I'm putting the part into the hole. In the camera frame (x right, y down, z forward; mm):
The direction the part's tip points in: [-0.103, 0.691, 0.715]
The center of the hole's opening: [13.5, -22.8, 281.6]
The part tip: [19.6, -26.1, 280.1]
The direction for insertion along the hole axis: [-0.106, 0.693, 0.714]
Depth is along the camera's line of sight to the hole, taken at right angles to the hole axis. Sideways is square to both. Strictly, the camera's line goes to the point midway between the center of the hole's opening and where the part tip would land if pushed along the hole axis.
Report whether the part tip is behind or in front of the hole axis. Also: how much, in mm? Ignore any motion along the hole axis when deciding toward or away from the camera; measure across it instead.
Behind, 2 mm
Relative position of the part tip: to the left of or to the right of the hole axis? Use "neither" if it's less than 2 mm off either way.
Right
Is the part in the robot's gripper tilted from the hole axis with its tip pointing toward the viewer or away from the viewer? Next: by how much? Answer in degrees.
0 degrees
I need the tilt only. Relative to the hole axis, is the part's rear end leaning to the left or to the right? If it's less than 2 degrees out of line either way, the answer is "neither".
neither
